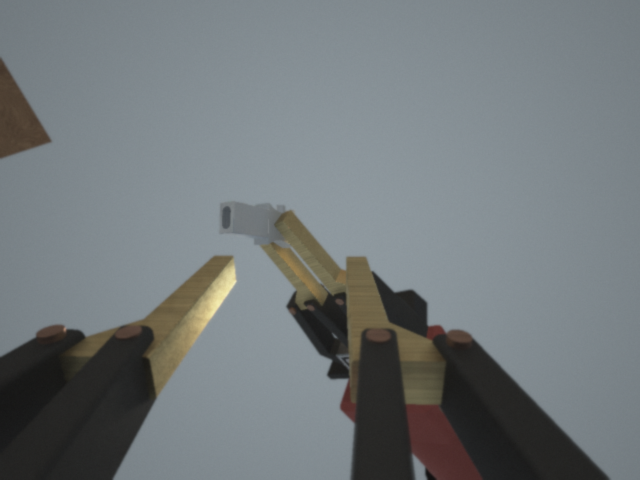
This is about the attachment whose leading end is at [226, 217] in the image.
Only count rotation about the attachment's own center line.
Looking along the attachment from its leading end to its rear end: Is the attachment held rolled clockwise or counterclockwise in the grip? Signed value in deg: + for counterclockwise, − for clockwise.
-12
